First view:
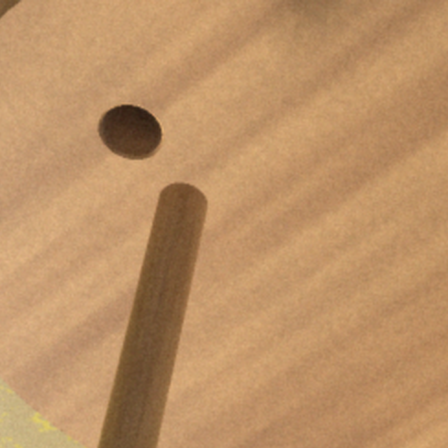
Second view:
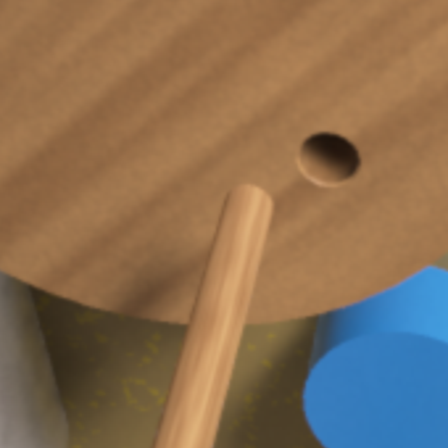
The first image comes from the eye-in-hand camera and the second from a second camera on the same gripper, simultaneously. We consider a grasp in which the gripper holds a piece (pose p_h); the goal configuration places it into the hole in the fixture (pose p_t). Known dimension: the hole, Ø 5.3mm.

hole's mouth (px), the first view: (131, 132)
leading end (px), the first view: (183, 202)
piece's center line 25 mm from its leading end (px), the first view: (135, 410)
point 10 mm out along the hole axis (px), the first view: (111, 199)
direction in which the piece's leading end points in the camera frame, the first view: [0.03, -0.74, 0.68]
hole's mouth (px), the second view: (328, 160)
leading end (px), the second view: (249, 205)
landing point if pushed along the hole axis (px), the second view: (263, 148)
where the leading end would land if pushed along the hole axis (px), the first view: (197, 143)
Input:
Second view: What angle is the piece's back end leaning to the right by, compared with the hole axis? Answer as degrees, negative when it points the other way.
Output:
-1
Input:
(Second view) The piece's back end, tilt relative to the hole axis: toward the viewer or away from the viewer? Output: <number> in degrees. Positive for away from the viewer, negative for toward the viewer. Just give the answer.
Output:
-1
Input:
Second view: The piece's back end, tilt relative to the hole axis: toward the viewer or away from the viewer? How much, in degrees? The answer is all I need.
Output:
toward, 1°
